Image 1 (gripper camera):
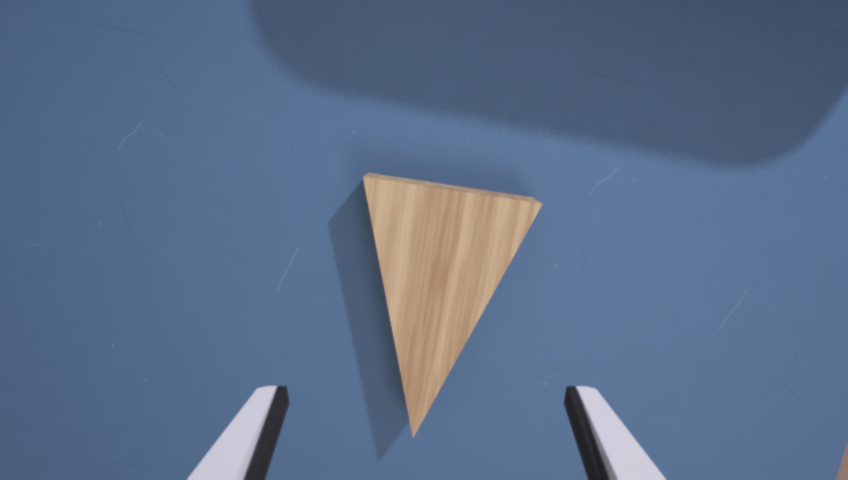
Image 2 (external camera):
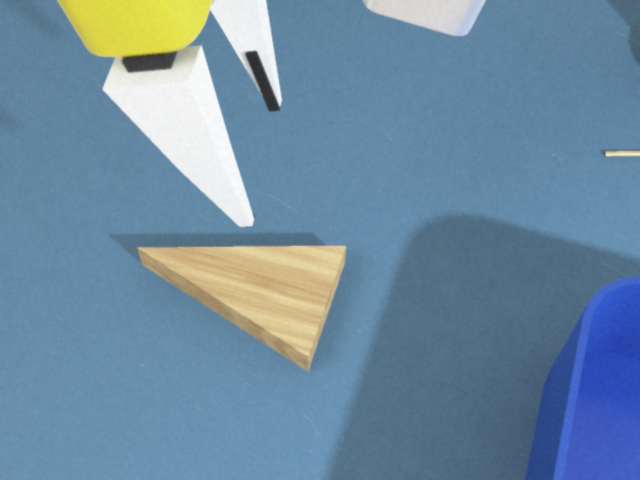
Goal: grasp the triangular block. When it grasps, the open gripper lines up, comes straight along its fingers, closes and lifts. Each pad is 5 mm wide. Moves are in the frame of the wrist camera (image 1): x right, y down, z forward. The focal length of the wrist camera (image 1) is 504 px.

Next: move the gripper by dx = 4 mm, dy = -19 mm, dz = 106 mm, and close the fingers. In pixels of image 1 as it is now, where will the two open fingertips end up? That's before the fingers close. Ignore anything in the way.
(363, 274) and (503, 274)

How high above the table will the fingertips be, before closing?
5 mm

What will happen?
It's held firmly, and lifts cleanly.

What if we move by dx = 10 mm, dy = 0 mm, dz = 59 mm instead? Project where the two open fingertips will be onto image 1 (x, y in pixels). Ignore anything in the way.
(366, 339) and (545, 339)
